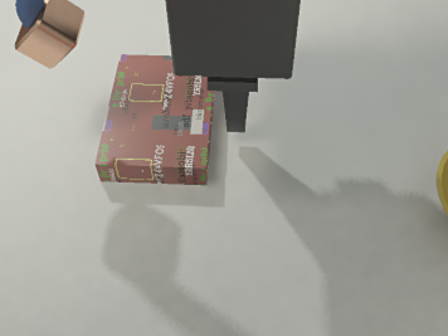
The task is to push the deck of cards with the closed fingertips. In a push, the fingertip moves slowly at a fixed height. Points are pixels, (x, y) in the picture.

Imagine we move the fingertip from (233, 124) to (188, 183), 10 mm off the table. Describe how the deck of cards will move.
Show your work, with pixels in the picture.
In the picture, it goes mostly down.
The center of mass is at (161, 115).
The push's line passes right of the center of mass.
Pushing down, right of the center of mass, turns it clockwise.
Answer: It slides, and turns clockwise by about 15° (seen from above).
